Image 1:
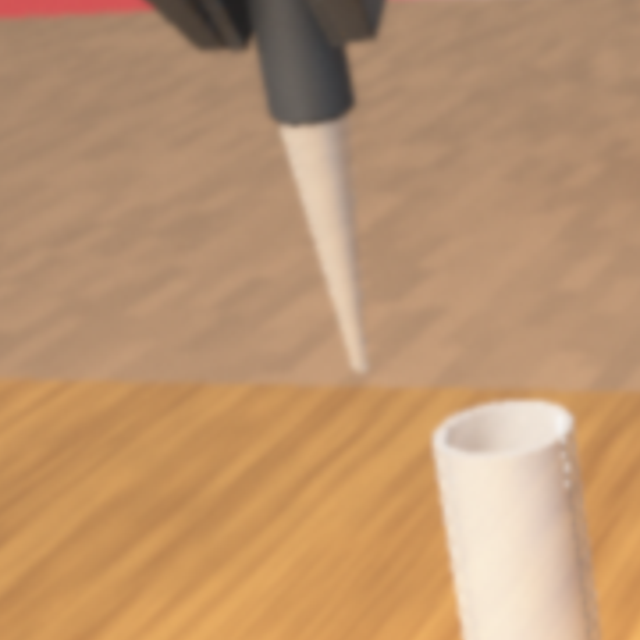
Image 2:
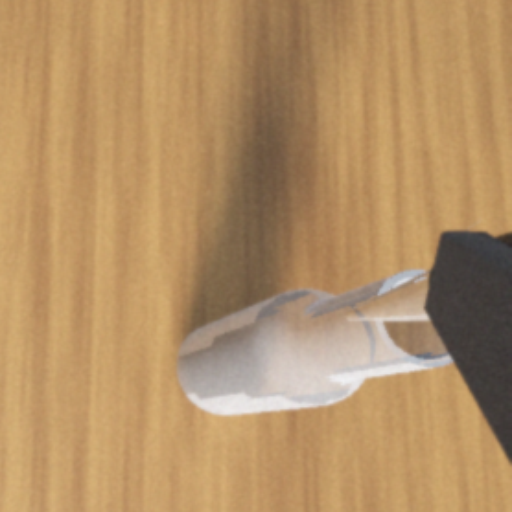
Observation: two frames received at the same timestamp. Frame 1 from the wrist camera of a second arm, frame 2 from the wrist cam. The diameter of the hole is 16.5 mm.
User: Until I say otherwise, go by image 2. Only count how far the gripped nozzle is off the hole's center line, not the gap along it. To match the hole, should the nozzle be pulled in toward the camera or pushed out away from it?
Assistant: Pushed out

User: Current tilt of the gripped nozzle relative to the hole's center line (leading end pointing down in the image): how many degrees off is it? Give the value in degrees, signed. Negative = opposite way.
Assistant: -1
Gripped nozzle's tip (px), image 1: (360, 369)
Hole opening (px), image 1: (502, 429)
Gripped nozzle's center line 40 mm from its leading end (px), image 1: (309, 90)
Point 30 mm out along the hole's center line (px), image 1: (473, 223)
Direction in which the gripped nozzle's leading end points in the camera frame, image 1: [0.12, 0.92, 0.37]
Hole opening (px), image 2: (423, 317)
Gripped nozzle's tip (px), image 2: (350, 315)
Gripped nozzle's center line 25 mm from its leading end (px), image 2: (421, 298)
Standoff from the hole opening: 9.7 mm
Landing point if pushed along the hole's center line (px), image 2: (327, 322)
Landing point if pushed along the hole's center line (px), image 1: (371, 432)

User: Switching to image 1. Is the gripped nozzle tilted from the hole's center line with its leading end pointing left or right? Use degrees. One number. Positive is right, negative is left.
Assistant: +1

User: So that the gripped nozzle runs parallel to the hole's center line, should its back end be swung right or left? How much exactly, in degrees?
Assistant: Right, 1 deg
